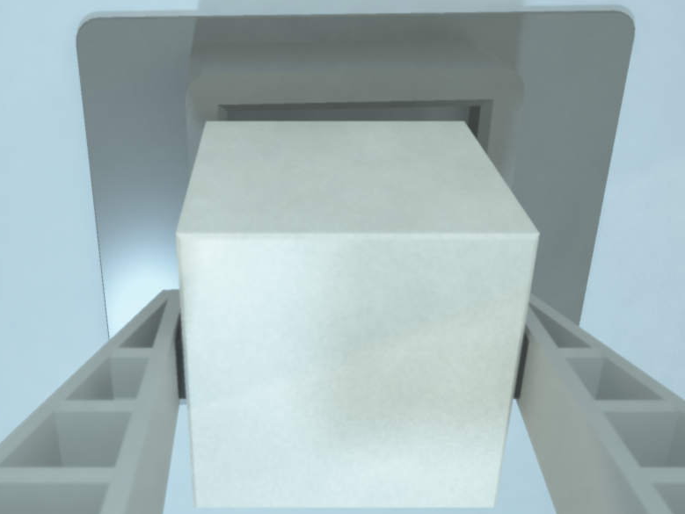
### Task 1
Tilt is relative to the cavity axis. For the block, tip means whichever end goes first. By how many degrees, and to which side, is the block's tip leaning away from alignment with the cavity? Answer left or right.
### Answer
4.1 degrees, right
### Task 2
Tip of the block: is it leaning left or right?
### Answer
Right.
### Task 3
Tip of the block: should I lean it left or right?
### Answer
Left.
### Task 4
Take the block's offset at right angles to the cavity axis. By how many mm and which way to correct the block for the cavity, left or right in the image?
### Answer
4.9 mm right
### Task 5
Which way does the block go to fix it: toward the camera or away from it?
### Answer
Away from the camera, 1.7 mm.
